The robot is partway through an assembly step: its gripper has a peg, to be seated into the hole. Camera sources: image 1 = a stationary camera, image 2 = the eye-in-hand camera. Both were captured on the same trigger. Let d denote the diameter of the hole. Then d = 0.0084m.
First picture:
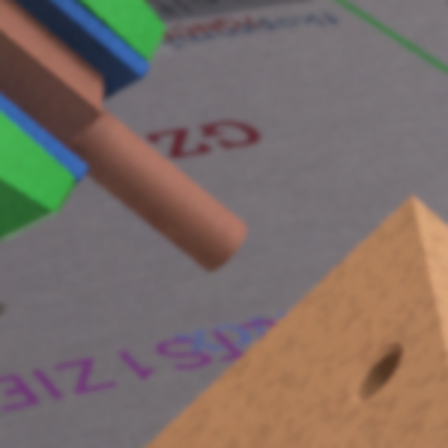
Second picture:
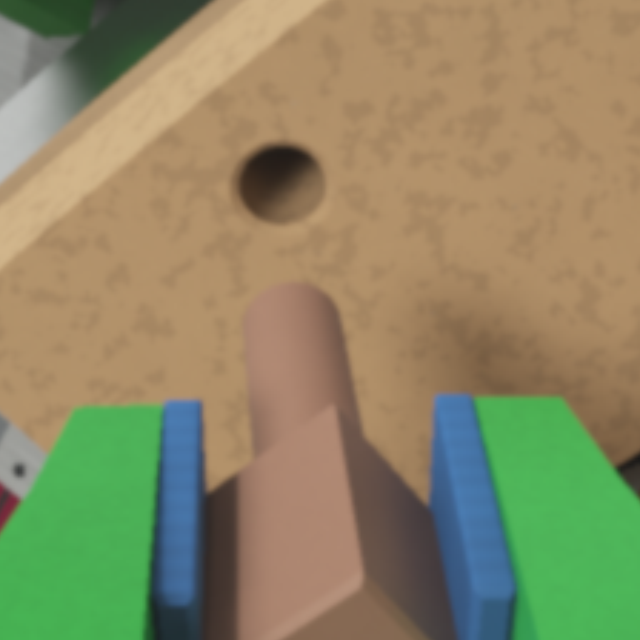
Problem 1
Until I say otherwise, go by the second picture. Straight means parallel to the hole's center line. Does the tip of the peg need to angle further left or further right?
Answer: Further right
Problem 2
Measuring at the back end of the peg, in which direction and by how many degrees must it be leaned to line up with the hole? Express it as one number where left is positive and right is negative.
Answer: +1.9°
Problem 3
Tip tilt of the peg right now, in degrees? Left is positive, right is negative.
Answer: +1.9°
